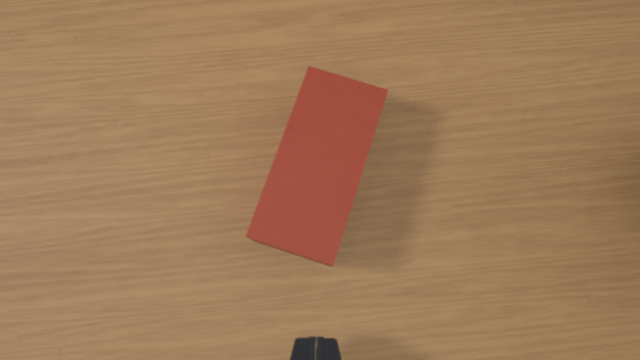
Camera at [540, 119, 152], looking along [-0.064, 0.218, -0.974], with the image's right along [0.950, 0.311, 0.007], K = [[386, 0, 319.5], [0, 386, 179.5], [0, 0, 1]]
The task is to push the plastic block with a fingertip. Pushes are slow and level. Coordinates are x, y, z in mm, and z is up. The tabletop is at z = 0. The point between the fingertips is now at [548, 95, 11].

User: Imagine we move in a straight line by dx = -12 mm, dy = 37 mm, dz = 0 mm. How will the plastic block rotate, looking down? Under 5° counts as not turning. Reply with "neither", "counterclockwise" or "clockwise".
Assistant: neither
